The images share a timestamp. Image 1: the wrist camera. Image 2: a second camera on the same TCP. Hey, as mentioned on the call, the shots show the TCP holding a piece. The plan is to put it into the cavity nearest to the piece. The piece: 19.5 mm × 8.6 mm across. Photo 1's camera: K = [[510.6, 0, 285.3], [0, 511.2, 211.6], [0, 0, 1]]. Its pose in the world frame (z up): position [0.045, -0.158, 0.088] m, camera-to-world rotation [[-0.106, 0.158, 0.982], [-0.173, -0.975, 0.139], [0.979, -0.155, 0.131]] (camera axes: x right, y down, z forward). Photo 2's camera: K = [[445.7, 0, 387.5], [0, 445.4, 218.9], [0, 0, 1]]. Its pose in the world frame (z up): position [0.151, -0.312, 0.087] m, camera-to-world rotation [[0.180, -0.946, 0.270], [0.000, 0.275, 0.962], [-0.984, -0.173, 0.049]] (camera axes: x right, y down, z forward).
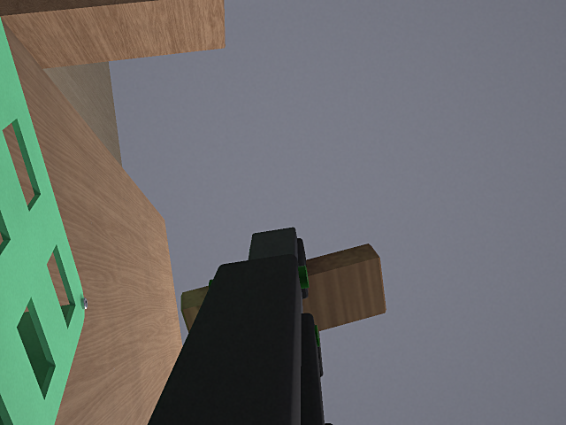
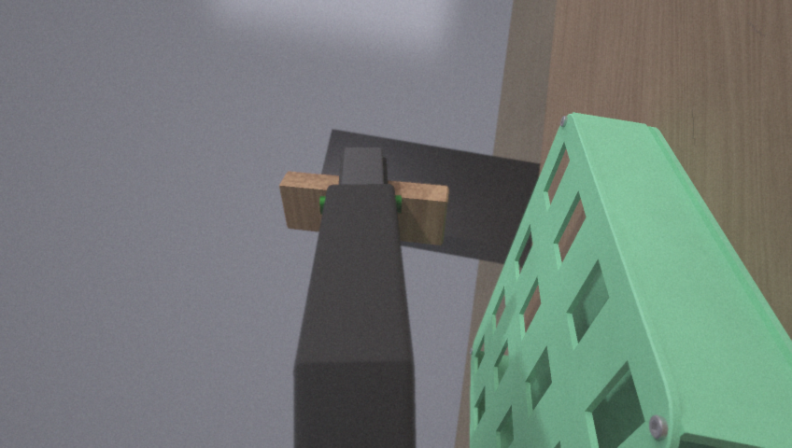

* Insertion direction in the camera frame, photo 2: [0.98, 0.17, -0.05]
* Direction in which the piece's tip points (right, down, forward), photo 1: [-0.97, 0.24, -0.09]
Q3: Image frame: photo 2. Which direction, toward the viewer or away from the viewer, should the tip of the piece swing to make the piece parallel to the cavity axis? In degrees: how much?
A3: 4 degrees away
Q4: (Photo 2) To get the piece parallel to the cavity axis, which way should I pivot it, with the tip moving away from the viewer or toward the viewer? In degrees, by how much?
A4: 4 degrees away
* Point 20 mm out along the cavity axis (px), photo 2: [510, 221]
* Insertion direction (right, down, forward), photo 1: [-0.98, 0.16, -0.13]
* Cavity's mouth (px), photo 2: [568, 231]
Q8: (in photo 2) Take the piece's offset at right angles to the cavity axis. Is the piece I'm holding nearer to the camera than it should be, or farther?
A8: It's nearer than it should be.
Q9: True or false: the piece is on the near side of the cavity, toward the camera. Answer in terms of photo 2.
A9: True
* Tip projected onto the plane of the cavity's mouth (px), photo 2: [570, 238]
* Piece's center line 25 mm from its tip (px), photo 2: [374, 209]
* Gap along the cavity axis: 4.3 cm
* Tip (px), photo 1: [189, 329]
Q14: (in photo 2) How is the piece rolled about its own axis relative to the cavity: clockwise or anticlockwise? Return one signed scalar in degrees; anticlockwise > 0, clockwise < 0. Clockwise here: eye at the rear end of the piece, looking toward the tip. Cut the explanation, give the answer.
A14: 0
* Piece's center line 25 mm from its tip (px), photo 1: [274, 306]
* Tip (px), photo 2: [446, 216]
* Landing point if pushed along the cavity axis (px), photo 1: [34, 357]
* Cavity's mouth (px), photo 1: [37, 348]
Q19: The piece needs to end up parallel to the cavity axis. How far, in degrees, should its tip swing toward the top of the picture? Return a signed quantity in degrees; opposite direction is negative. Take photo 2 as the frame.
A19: -4
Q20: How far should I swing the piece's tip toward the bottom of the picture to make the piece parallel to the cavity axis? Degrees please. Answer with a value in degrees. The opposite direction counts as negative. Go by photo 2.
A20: 4
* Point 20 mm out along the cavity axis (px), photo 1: [110, 334]
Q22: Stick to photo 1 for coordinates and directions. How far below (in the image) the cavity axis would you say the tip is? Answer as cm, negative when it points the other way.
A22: 0.2
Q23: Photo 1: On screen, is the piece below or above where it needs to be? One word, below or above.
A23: below
